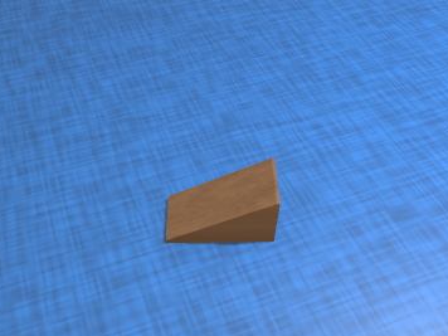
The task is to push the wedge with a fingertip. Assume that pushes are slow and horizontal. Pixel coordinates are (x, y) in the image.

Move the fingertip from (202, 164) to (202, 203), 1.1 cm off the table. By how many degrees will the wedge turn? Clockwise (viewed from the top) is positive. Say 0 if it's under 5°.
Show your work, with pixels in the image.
In the image, it goes mostly down.
The center of mass is at (234, 206).
The push's line passes left of the center of mass.
Pushing down, left of the center of mass, turns it counterclockwise.
Answer: -25
